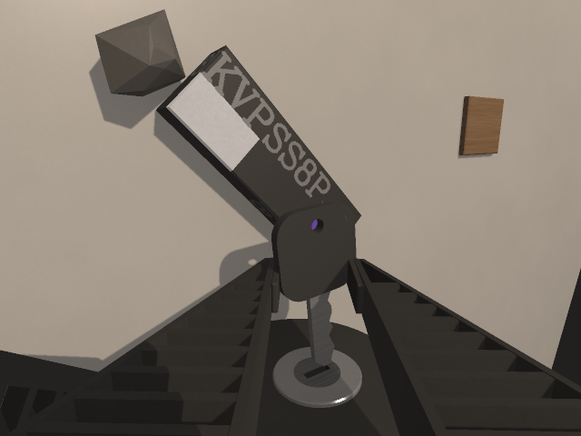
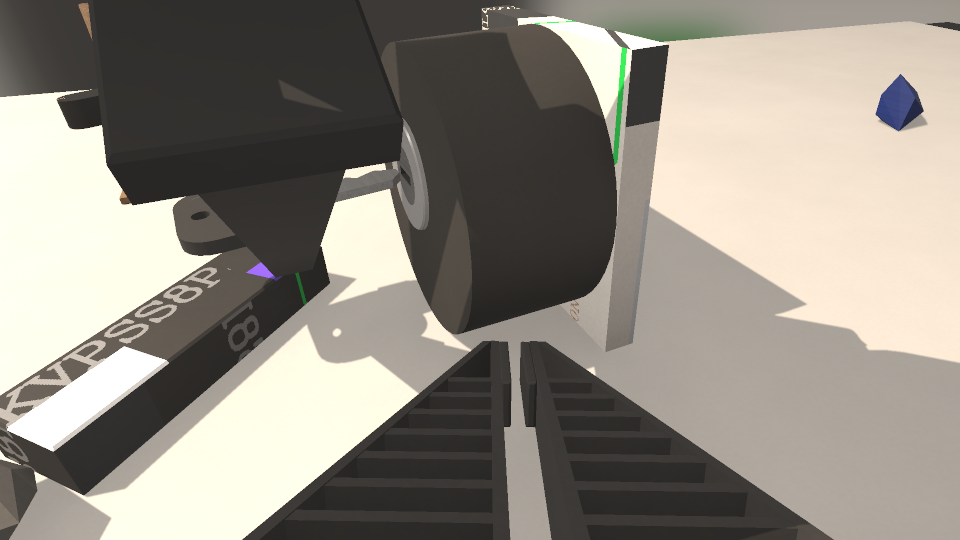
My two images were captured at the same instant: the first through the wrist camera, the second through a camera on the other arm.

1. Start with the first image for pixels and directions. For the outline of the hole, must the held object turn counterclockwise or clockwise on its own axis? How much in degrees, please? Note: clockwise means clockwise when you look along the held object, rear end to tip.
Counterclockwise, 2 deg
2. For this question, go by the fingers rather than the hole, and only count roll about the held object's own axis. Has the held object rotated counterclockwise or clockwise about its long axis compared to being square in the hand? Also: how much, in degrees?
Counterclockwise, 31 deg
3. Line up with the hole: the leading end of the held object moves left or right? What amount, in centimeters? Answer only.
Left, 0.26 cm
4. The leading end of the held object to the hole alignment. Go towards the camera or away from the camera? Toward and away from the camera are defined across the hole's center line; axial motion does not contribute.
Towards
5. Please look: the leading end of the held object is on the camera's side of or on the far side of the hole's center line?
Far side
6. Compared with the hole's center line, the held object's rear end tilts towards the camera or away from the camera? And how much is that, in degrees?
Towards, 3 deg
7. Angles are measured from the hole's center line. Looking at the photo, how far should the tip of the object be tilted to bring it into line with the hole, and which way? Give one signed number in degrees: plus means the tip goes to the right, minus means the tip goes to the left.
-4°
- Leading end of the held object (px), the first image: (325, 362)
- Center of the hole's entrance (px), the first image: (317, 371)
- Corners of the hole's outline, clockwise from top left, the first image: (303, 374), (325, 364), (330, 368), (307, 378)
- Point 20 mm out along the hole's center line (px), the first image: (317, 312)
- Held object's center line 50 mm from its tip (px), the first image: (313, 211)
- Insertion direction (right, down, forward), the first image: [0.01, 0.97, 0.23]
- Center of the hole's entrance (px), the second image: (405, 175)
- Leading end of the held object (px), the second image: (398, 174)
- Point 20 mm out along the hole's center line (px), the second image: (323, 192)
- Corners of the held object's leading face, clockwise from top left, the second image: (395, 168), (399, 172), (400, 180), (396, 176)
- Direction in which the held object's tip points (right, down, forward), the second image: [0.88, -0.29, 0.36]
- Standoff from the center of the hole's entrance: 0.09 cm
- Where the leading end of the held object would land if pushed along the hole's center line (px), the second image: (401, 173)
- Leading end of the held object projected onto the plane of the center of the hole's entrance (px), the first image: (325, 365)
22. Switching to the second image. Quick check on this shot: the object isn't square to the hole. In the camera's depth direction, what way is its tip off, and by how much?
Away from the camera, 5°
